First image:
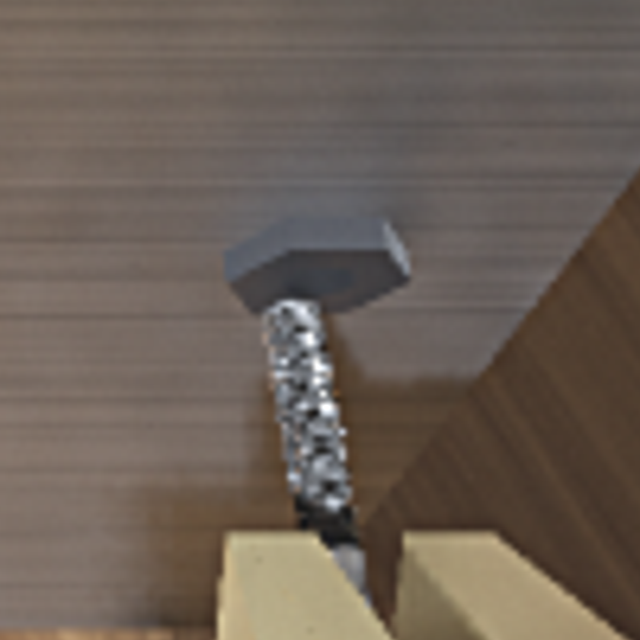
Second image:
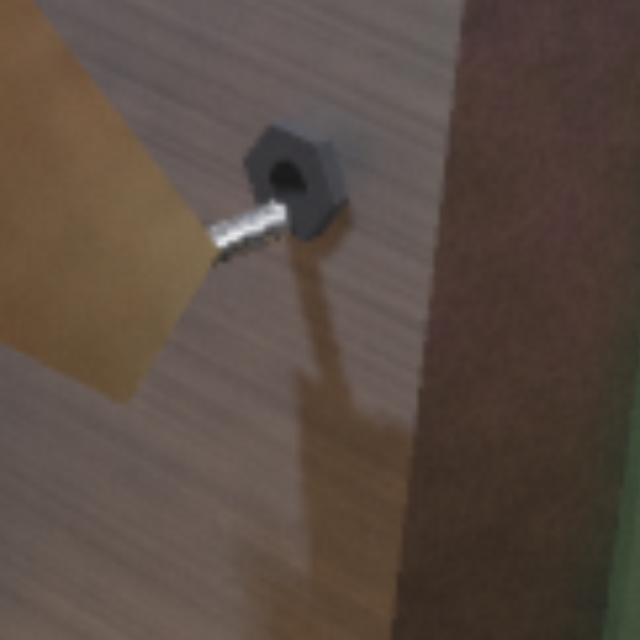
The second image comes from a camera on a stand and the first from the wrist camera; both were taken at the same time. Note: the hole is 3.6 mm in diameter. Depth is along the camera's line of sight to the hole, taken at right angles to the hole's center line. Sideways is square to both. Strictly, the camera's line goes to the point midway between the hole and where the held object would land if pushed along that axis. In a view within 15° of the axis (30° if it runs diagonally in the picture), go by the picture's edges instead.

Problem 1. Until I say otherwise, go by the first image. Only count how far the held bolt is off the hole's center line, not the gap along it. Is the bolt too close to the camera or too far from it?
Too far
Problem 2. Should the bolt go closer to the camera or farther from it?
Closer
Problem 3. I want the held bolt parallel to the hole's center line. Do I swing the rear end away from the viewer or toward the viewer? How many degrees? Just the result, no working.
0.0 degrees
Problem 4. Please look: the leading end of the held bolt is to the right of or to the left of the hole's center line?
left
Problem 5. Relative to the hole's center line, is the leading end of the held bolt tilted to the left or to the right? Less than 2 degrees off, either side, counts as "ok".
ok
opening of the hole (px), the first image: x=319, y=282
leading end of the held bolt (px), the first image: x=291, y=312
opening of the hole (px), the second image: x=287, y=182
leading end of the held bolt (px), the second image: x=277, y=220
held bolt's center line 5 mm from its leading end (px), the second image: x=232, y=238
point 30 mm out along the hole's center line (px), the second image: x=2, y=290
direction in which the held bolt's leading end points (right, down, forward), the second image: [0.70, -0.17, 0.70]
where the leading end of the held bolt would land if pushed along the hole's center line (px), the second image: x=278, y=220
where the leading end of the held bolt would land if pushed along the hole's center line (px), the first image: x=290, y=310
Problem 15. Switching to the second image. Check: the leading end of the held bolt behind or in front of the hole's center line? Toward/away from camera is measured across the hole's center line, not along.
behind
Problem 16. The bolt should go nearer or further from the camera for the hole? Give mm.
Nearer, 2.5 mm.
